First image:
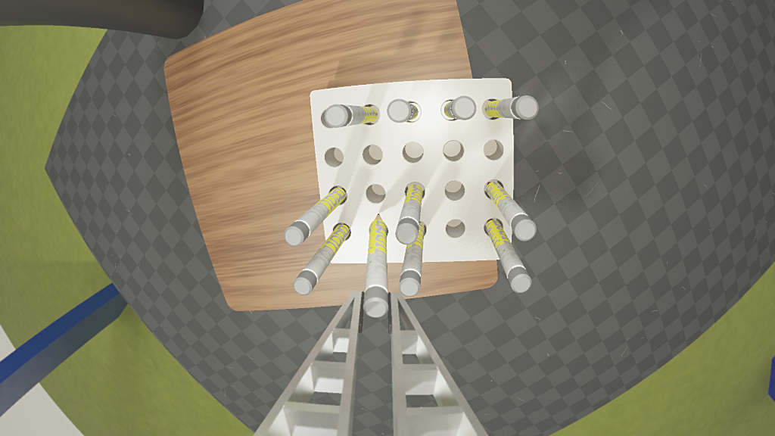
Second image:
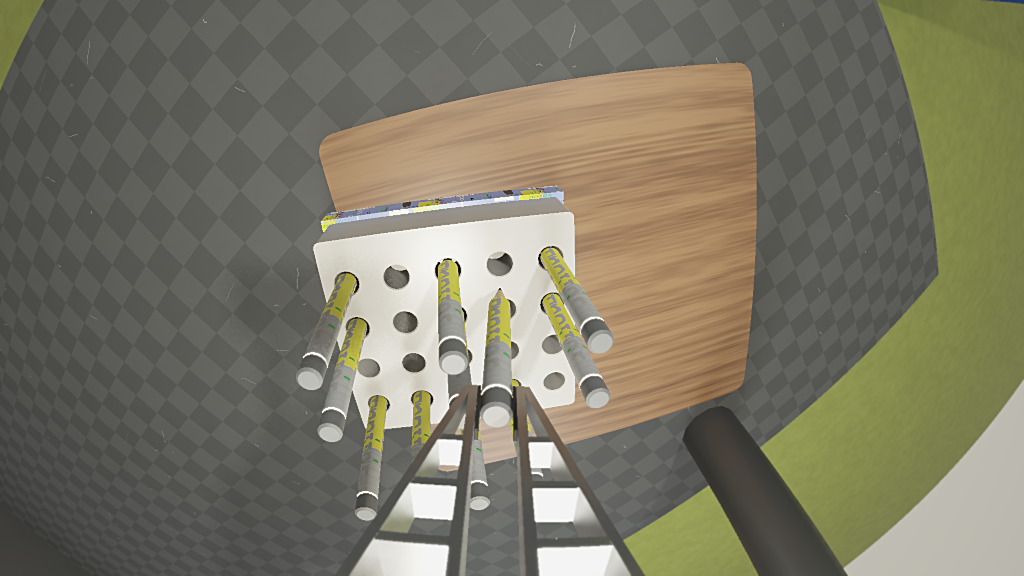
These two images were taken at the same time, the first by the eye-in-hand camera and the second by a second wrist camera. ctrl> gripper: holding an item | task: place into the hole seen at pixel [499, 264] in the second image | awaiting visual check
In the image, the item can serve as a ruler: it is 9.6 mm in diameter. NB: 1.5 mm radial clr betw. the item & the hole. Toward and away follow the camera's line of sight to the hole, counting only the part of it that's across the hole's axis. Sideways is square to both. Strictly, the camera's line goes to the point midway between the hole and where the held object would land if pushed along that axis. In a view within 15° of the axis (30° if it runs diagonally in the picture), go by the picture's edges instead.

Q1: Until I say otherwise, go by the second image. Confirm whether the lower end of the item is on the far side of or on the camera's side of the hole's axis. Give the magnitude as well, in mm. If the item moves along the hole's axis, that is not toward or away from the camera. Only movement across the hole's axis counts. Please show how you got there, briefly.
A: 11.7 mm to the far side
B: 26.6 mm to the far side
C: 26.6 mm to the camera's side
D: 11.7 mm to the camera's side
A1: The second image: leading end at (499, 288), hole at (499, 264)
The first image: leading end at (378, 214), hole at (378, 231)
Let g be the gap along the axis, d the offset away from the second image's camera, and s the offset to the right in the second image
s ≈ -3.4 mm
In the second image it looks 11.2 mm out along the axis: 0.4 g + 0.92 d + 0.02 s = 11.2
In the first image it looks -10.1 mm out along the axis: 0.36 g - 0.74 d + 0.57 s = -10.1
Solving: g = 1.3 mm, d = 11.7 mm
=> A
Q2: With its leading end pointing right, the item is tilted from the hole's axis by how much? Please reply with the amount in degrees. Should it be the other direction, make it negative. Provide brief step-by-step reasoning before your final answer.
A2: Leading end at (499, 288)
50 mm back along its center line: (498, 335)
If it were straight, that would be at (515, 343)
The difference has a component of 14.2 px left
At about 2.56 px/mm, that's 14.2 / 2.56 = 5.5 mm
Its rear end leans asin(5.5 / 50) = 6° that way, so its leading end points right
=> 6
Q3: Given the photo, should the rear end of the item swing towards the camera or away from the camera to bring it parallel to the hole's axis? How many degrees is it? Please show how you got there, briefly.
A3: If it were straight, the item would be seen about 26° from end-on
It's seen about 21° from end-on
Its rear end leans 26 - 21 = 5° towards the camera, so its leading end points away from the camera
=> away, 5 degrees
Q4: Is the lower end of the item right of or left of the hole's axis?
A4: left
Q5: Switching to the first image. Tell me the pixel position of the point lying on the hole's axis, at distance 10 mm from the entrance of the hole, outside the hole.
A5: (376, 236)
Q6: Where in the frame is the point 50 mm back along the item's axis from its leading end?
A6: (377, 248)
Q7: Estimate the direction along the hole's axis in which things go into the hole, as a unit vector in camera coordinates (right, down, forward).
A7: [0.12, -0.30, 0.95]
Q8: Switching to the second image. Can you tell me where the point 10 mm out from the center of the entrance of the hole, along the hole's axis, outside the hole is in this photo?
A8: (502, 272)
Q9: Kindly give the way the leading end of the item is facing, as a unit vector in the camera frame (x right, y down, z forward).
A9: [-0.01, -0.36, 0.93]
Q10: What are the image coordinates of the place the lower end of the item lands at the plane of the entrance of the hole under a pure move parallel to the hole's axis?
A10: (499, 287)
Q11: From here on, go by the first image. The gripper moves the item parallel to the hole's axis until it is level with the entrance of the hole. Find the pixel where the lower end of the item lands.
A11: (378, 213)
